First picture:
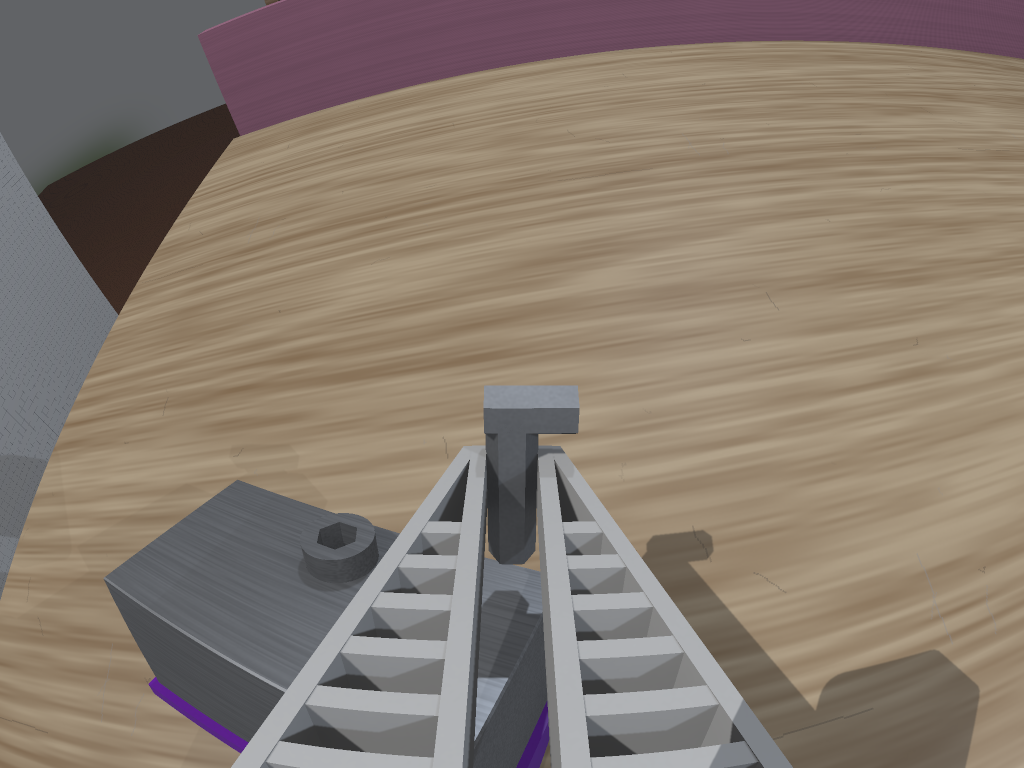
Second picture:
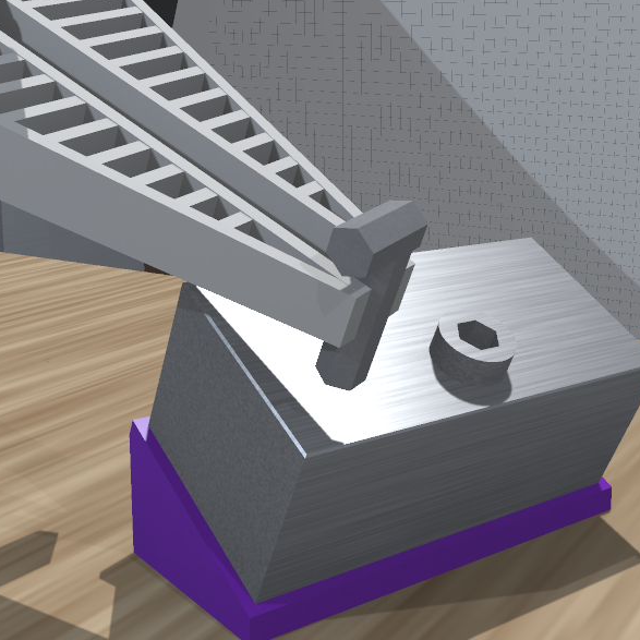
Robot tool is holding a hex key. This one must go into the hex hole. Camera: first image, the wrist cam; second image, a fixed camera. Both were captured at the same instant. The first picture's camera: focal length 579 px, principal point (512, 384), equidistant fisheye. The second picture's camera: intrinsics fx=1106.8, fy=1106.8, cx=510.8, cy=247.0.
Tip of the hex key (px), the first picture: (512, 552)
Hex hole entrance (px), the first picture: (337, 535)
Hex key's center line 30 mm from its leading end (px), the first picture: (512, 424)
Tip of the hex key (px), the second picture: (339, 375)
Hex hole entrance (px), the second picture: (478, 334)
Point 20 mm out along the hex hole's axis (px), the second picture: (509, 260)
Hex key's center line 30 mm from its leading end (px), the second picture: (384, 244)
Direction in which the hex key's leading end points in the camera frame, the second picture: [-0.33, 0.81, 0.49]
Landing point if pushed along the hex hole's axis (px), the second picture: (334, 389)
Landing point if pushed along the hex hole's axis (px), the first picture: (512, 565)
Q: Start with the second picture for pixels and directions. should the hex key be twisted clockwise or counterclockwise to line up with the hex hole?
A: clockwise
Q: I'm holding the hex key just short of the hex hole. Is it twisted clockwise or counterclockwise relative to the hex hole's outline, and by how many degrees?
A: Counterclockwise, 21 degrees.
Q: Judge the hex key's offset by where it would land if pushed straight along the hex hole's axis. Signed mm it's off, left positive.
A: 23 mm
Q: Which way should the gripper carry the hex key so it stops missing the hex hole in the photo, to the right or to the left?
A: It should carry it to the right.
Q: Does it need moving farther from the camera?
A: Yes.
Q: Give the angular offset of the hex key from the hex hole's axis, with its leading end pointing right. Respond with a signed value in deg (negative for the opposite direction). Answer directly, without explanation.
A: 0
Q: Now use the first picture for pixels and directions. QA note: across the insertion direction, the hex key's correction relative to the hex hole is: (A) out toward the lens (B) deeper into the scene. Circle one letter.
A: B
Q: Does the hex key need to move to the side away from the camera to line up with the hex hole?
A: Yes
